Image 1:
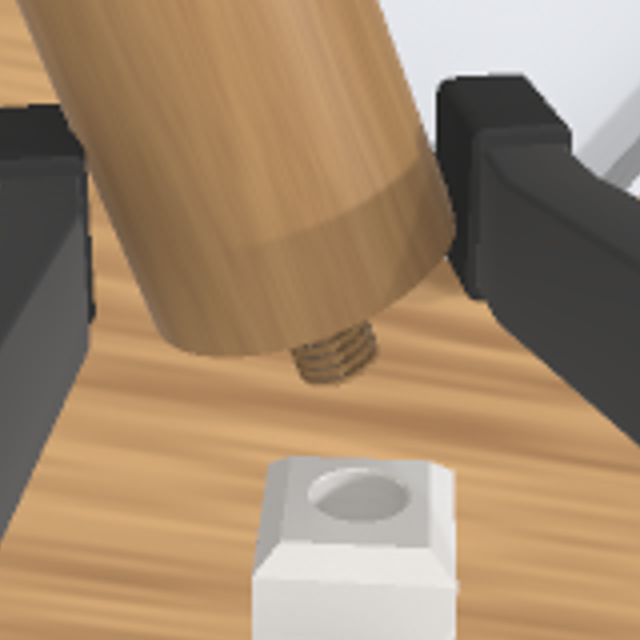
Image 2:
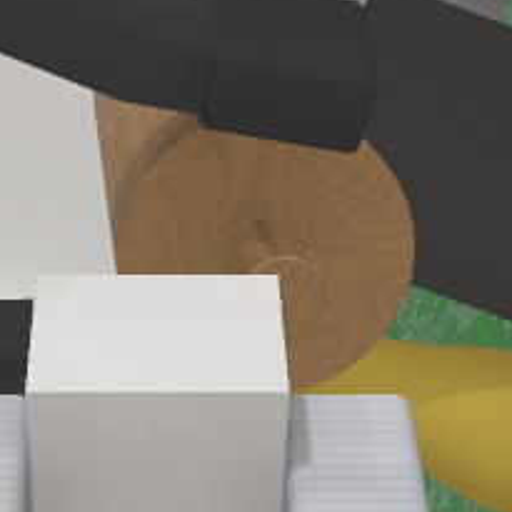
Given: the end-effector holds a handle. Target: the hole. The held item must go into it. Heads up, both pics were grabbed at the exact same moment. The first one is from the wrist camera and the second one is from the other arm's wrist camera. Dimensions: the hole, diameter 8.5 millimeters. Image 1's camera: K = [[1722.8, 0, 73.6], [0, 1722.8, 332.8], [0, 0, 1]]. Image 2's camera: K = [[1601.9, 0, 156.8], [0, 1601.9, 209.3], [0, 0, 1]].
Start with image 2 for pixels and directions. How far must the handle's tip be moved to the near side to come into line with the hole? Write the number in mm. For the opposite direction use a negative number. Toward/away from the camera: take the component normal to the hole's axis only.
2.9
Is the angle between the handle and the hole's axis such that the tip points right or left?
Right
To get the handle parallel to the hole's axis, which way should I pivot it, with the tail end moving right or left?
Right
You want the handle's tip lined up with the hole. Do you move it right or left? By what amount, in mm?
Left, 10.1 mm
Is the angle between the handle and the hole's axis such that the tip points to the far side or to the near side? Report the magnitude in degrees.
Near side, 18°
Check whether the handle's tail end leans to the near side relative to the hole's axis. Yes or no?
No
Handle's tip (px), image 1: (340, 363)
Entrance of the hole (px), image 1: (359, 494)
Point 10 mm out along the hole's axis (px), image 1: (360, 396)
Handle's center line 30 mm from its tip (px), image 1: (228, 80)
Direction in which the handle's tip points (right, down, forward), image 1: [0.39, 0.82, 0.43]
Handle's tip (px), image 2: (284, 298)
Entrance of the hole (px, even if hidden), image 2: (168, 337)
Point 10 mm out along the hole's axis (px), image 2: (167, 263)
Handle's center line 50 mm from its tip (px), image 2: (217, 150)
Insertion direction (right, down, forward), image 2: [0.00, 0.59, -0.81]
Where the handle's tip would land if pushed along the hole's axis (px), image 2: (290, 356)
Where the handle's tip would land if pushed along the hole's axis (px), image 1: (339, 436)
